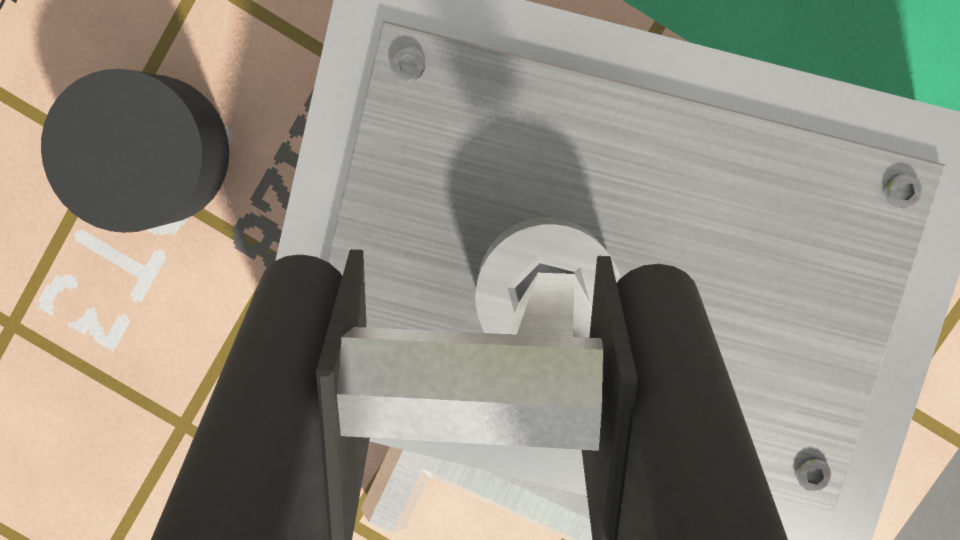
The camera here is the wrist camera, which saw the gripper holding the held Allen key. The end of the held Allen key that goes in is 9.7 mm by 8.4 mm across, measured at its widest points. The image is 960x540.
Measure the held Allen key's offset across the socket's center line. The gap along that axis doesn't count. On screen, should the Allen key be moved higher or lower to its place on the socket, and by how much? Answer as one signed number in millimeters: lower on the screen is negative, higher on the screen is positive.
-1 mm
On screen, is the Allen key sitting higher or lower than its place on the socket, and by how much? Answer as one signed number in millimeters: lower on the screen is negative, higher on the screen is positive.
+1 mm
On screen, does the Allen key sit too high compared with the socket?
Yes
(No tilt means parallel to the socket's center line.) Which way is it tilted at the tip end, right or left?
right
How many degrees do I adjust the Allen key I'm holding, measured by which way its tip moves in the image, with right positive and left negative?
-4°
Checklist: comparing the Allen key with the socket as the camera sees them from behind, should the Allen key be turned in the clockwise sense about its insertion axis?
Yes
